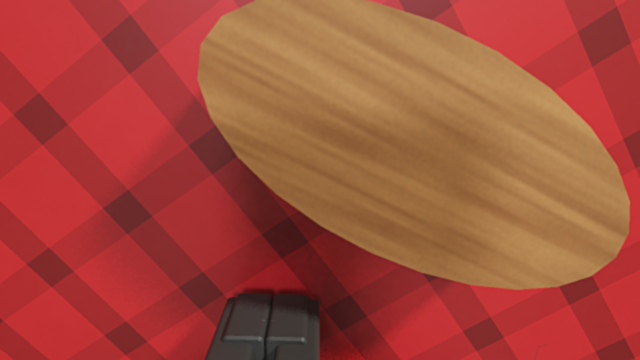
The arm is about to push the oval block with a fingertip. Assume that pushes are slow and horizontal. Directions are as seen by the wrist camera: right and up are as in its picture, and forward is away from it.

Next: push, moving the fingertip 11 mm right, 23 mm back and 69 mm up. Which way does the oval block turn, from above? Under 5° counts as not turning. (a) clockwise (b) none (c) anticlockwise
a
